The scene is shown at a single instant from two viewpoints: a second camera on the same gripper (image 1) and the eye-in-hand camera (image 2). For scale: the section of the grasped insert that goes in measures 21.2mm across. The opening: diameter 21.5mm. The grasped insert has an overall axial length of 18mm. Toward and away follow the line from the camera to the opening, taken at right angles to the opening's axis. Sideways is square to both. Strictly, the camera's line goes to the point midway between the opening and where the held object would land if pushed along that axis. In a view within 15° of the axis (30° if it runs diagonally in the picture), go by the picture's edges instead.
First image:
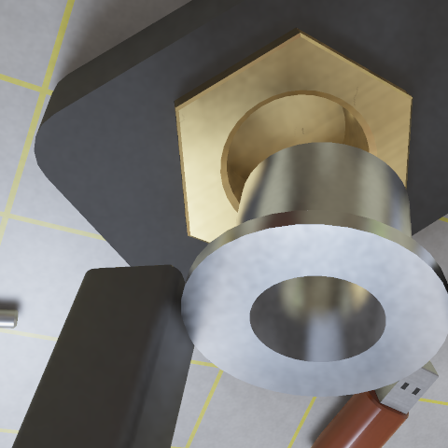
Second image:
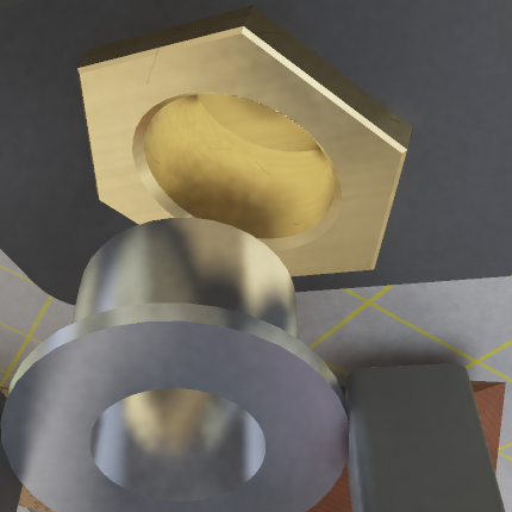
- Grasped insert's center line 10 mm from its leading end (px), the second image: x=183, y=379
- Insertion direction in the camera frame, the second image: [0.25, -0.80, 0.54]
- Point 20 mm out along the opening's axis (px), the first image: x=333, y=229

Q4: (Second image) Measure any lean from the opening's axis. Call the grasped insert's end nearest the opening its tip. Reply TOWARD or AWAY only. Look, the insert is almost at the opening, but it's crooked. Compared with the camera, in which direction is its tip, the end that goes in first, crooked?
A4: AWAY

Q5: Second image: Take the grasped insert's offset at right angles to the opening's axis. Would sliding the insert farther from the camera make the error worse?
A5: Yes

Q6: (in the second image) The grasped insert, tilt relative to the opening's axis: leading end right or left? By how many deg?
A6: 11° left

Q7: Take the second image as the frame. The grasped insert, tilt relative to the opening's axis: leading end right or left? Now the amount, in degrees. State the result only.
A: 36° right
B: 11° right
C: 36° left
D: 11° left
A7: D
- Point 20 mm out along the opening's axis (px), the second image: x=175, y=328
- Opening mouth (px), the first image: x=301, y=167
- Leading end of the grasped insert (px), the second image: x=188, y=305
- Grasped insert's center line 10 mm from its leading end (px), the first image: x=322, y=267
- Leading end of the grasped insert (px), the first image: x=326, y=209
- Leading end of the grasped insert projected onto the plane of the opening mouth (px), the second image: x=236, y=185
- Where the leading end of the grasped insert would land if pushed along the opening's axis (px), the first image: x=300, y=160
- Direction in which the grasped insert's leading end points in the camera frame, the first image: [-0.04, -0.67, 0.74]

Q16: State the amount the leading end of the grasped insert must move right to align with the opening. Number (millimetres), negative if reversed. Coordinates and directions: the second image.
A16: -0.4

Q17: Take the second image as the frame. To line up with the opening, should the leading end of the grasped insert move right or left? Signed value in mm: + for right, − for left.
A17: -0.4
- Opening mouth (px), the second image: x=235, y=178
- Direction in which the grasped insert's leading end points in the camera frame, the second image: [-0.04, -0.67, 0.74]
